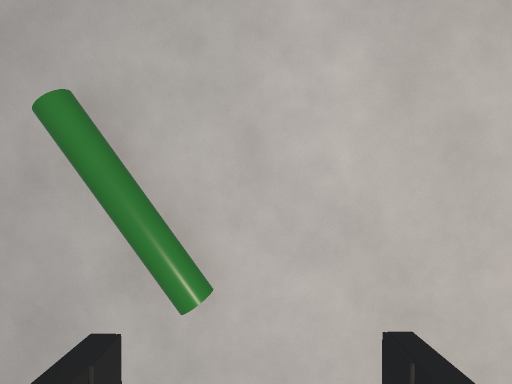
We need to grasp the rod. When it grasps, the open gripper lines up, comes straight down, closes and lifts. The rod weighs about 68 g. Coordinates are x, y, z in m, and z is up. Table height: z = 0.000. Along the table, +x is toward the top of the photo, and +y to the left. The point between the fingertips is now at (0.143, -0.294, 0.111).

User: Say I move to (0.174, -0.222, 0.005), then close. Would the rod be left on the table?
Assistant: No.

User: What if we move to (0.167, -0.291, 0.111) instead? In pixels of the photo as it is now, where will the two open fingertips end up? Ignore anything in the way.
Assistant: (112, 290) and (374, 288)

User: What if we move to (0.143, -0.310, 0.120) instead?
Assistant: (164, 375) and (445, 373)
